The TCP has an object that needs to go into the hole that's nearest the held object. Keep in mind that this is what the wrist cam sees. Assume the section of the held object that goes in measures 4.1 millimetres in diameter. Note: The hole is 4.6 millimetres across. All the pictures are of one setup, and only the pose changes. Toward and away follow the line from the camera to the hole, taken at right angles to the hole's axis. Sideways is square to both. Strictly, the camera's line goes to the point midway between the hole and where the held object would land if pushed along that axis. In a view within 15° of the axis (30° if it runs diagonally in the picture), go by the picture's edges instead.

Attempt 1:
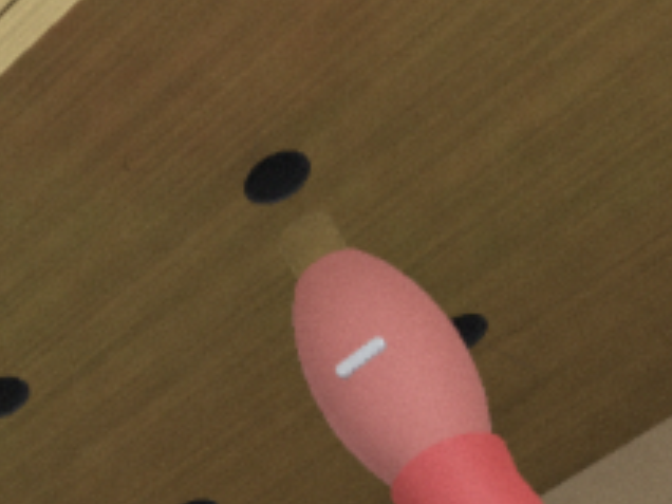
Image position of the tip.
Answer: x=305, y=233
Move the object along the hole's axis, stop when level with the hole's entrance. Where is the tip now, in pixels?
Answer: x=281, y=187

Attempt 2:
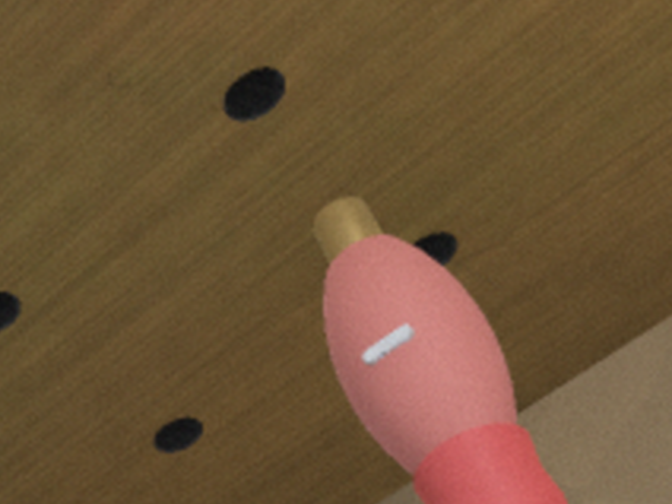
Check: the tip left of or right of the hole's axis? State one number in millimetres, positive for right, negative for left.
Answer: 1
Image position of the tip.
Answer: x=339, y=218
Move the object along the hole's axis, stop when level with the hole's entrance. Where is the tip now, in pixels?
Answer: x=266, y=83

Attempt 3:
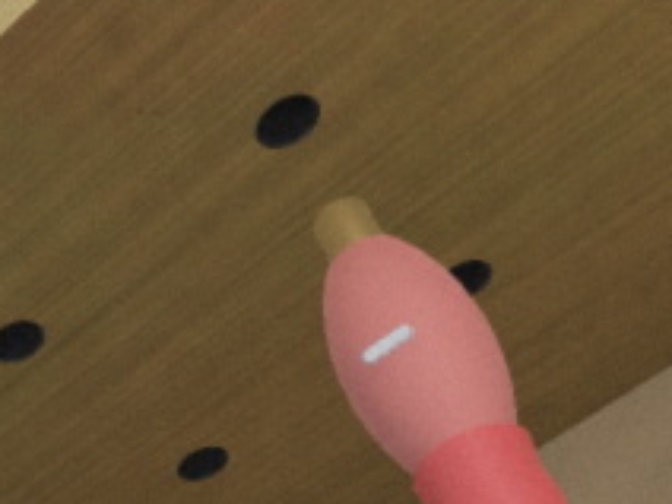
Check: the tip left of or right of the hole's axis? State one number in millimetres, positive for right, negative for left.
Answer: 0
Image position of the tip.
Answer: x=339, y=218
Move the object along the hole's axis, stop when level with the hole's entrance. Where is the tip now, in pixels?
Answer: x=287, y=121

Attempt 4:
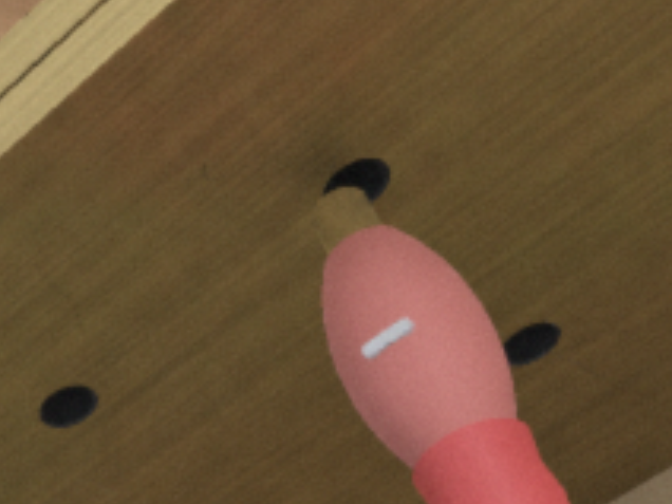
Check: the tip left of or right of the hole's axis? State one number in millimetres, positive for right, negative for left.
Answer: -2
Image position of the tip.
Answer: x=337, y=207
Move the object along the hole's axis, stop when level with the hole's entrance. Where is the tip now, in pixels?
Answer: x=323, y=181

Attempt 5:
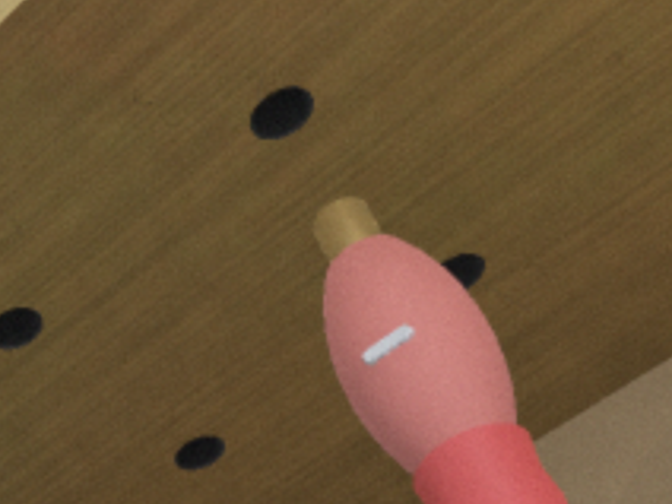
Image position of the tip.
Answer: x=339, y=218
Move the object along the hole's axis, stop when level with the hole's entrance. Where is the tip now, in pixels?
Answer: x=279, y=100

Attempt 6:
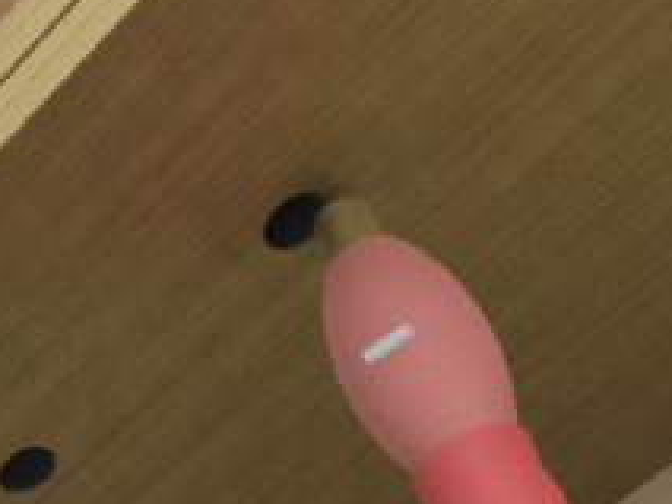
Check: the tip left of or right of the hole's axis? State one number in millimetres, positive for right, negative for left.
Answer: 2
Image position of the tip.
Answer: x=339, y=218
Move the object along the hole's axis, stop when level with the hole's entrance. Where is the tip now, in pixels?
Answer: x=331, y=208

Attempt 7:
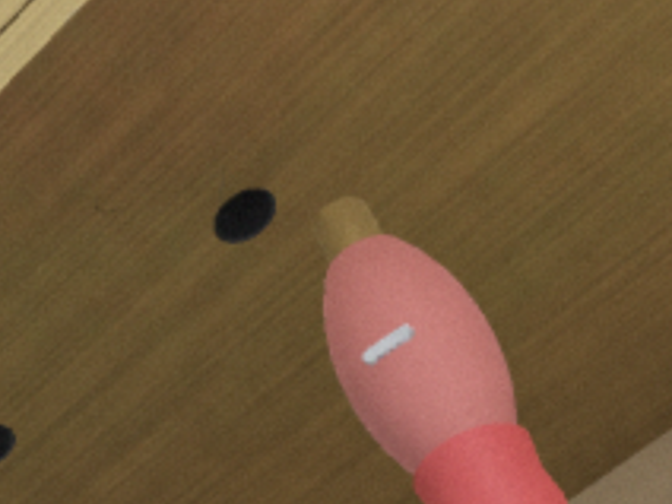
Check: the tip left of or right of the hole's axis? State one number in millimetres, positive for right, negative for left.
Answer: 5
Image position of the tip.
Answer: x=339, y=218
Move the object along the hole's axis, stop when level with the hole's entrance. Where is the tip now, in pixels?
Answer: x=302, y=167
